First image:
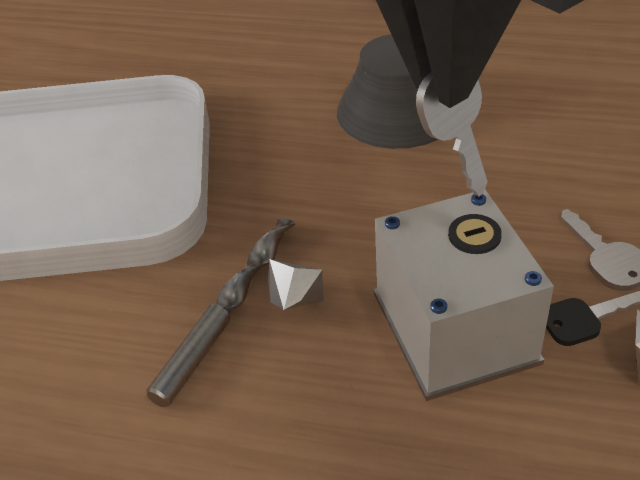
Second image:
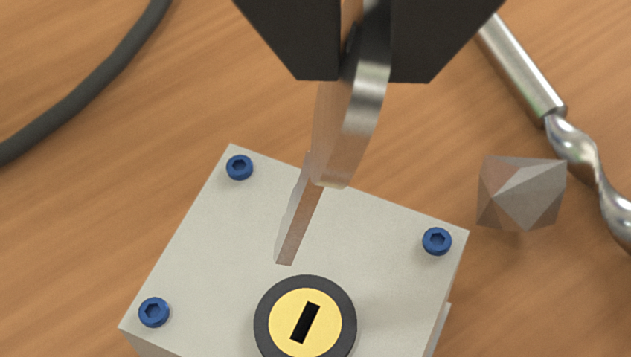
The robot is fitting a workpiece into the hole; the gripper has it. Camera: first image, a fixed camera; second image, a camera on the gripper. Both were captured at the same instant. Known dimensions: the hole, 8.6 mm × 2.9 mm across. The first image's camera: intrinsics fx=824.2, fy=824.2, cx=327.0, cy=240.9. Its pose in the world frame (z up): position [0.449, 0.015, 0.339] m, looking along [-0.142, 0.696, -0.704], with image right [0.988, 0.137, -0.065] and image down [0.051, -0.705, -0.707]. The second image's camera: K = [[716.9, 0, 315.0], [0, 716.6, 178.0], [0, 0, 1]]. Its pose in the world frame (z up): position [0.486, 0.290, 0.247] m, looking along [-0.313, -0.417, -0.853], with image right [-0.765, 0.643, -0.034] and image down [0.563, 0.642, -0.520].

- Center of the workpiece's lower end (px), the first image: (479, 193)
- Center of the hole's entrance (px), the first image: (475, 231)
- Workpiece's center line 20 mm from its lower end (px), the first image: (465, 149)
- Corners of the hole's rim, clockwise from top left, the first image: (463, 232), (483, 226), (486, 231), (466, 237)
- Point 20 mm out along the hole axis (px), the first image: (478, 193)
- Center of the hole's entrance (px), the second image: (305, 322)
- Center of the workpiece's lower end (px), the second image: (281, 253)
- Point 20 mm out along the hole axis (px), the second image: (299, 281)
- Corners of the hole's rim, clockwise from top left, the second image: (307, 300), (320, 306), (302, 344), (289, 338)
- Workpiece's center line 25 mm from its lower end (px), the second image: (317, 160)
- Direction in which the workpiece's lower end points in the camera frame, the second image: [-0.25, 0.62, 0.75]
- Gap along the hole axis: 24.1 mm
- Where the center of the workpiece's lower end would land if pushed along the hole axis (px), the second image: (290, 305)
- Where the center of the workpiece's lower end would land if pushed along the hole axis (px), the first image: (474, 240)
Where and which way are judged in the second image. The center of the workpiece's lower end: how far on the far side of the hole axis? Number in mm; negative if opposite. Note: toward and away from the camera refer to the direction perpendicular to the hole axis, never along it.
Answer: 3.9
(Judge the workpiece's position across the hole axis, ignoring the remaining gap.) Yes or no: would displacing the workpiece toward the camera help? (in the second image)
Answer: Yes
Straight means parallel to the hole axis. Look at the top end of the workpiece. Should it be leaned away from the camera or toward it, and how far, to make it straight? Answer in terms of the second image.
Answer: Toward the camera, 5.4 degrees
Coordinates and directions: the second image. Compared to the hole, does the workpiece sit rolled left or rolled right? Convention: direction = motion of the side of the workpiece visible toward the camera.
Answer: Right
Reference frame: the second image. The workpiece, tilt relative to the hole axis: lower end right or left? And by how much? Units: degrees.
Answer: 17.4° left
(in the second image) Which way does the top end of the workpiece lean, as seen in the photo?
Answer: Right
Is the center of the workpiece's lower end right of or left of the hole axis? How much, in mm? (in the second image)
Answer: 2.4 mm left
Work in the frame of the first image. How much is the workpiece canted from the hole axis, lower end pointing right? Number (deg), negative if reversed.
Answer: 17.8
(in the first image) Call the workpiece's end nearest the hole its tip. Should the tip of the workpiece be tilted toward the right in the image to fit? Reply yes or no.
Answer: no
